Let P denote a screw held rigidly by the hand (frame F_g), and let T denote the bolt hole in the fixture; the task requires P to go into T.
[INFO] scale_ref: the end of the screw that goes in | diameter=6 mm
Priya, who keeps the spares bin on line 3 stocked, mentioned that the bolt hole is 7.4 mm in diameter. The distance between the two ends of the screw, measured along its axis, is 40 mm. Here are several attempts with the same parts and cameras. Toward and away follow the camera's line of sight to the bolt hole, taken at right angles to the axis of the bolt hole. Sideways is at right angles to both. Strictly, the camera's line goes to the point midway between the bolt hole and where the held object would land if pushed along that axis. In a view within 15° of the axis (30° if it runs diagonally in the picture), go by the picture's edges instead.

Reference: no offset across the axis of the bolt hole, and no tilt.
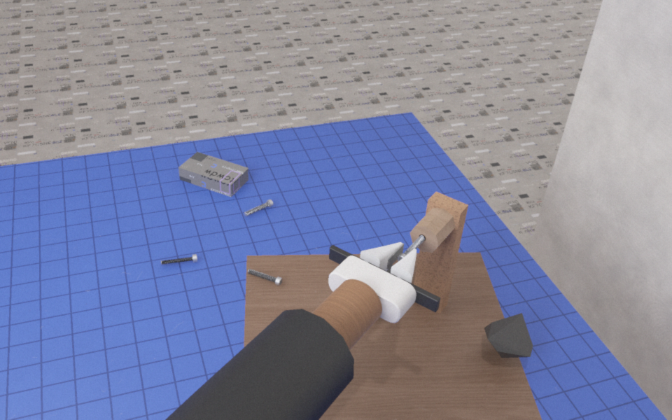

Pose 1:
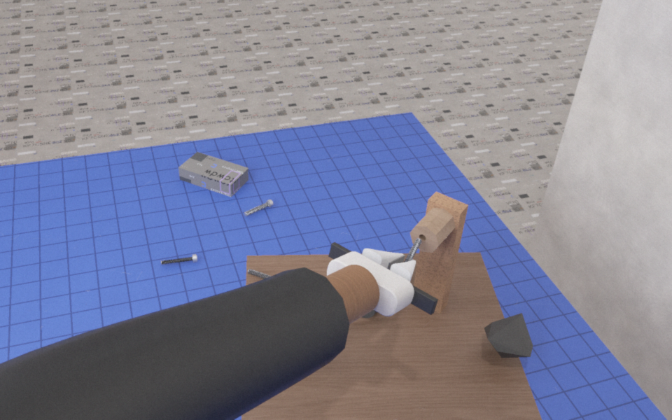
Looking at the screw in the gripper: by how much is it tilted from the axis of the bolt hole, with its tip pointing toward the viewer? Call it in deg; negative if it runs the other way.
15.9
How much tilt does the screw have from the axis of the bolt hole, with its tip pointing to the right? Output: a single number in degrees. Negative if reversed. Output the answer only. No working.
-13.2

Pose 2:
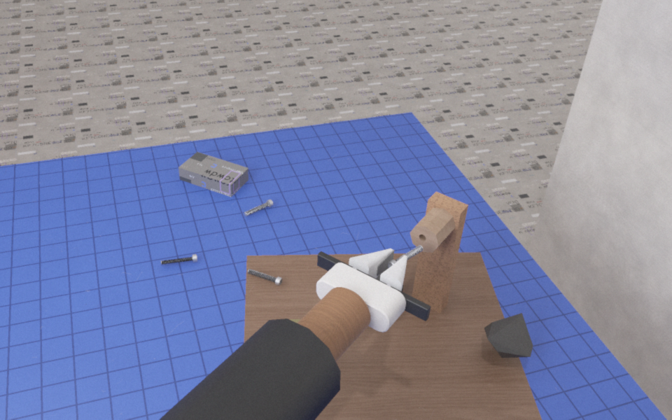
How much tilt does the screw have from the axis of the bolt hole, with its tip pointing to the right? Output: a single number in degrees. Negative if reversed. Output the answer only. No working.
11.7
